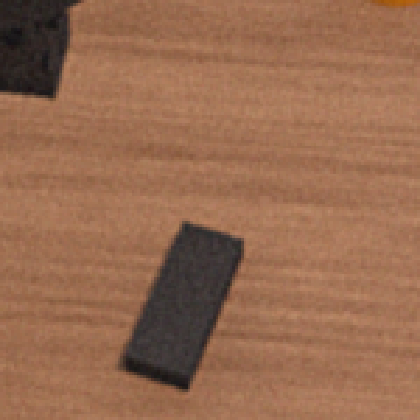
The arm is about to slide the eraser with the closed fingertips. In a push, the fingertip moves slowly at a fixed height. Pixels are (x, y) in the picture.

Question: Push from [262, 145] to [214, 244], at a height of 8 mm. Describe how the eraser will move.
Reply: It slides along with almost no turn.
